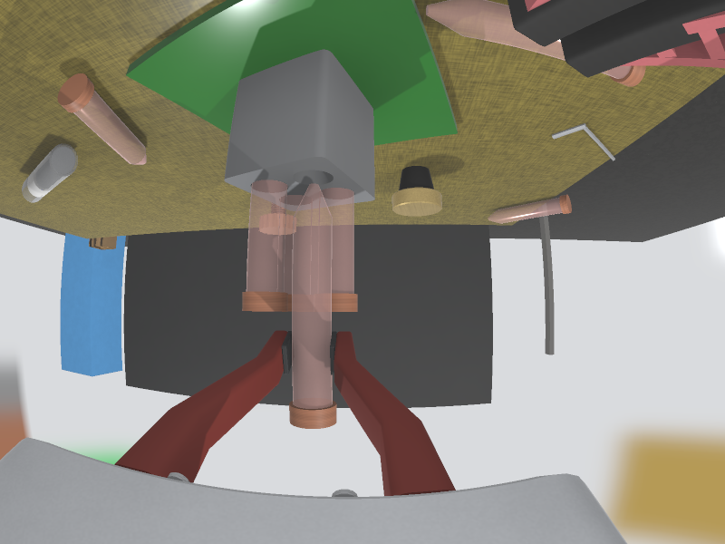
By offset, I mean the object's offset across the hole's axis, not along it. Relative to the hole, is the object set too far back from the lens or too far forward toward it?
Too far back from the lens, 5 mm.
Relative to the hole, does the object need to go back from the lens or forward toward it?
Forward toward the lens, 5 mm.
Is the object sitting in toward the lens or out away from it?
out
